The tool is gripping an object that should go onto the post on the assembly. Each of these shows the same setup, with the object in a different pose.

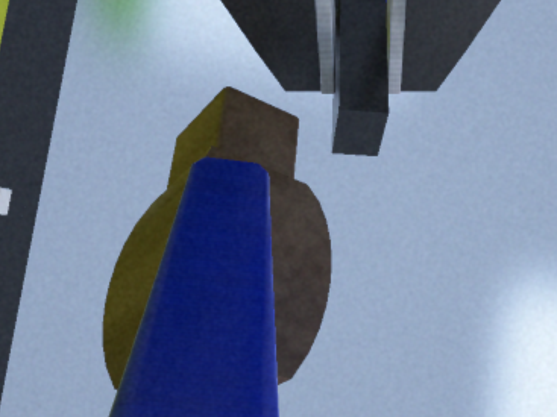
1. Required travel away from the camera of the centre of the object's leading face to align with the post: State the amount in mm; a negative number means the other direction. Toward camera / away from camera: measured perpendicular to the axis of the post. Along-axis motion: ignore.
0.4

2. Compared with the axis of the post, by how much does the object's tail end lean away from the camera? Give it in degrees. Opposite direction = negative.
-1

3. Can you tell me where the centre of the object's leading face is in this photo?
[236, 127]

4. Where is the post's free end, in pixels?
[359, 134]

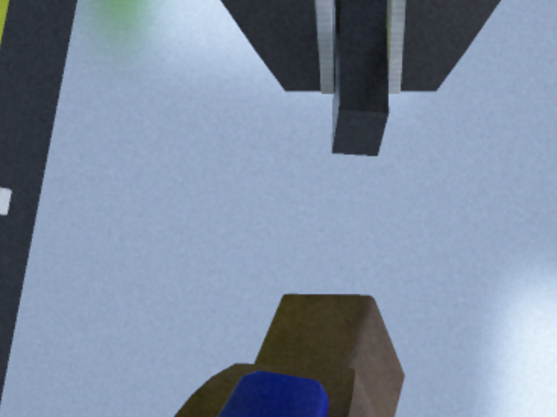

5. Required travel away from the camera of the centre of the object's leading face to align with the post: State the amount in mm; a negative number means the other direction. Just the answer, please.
1.2

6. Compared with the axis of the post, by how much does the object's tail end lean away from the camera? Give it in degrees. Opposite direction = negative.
-16

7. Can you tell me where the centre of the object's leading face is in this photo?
[345, 335]

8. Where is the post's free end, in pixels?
[359, 134]

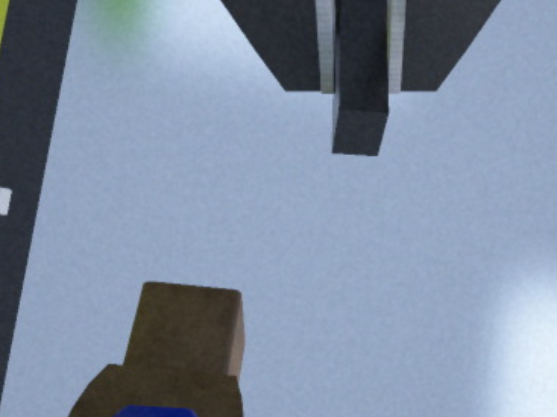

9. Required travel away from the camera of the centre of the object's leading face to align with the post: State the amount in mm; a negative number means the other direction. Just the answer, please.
-3.2

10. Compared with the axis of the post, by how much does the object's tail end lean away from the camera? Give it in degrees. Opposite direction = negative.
-4

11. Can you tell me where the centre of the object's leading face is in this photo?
[197, 312]

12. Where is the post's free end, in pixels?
[359, 134]

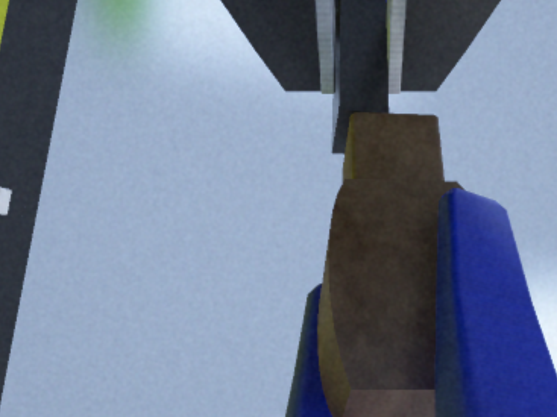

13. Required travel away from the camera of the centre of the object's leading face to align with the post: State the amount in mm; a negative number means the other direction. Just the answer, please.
1.2

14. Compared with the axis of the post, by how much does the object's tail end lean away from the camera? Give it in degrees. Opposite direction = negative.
1

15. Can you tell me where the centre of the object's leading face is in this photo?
[387, 145]

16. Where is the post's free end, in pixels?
[359, 134]

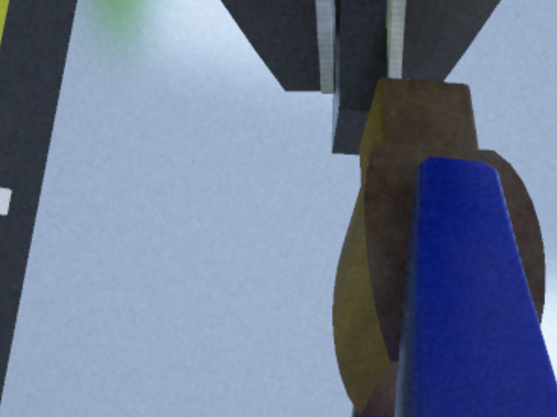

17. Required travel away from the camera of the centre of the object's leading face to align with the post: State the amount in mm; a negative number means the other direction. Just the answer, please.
8.0

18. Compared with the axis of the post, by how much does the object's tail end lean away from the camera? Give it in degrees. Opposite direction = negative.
-2

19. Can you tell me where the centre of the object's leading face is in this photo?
[411, 117]

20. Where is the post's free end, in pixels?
[359, 134]

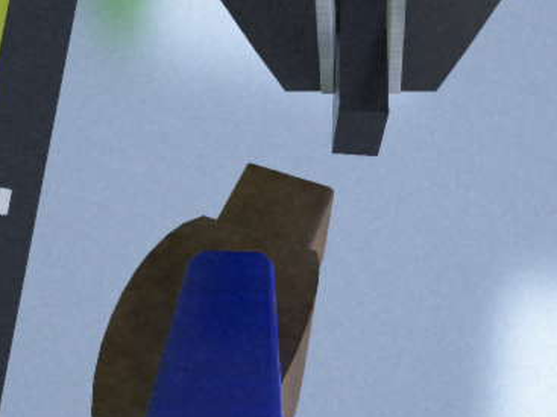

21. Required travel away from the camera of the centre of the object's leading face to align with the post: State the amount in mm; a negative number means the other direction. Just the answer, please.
0.8

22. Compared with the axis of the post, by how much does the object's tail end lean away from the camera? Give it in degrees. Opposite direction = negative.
-12

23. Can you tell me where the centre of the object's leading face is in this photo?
[287, 213]

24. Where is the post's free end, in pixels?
[359, 134]

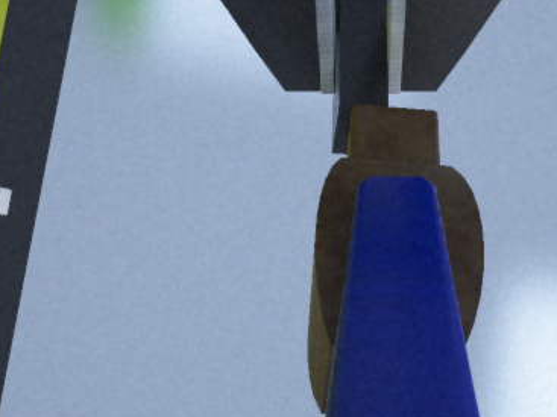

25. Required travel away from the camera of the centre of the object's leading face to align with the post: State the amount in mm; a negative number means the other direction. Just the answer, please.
-0.5

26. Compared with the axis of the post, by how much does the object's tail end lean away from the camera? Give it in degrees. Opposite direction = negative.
-8

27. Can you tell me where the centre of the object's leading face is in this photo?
[389, 144]

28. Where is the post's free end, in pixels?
[359, 134]

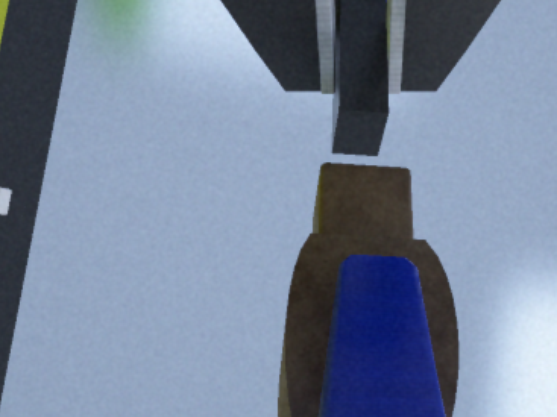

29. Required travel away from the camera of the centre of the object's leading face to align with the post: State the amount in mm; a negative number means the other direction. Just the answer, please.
0.0

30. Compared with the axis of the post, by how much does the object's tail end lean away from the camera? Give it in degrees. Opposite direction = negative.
0

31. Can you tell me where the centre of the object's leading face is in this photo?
[359, 194]

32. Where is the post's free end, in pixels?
[359, 134]
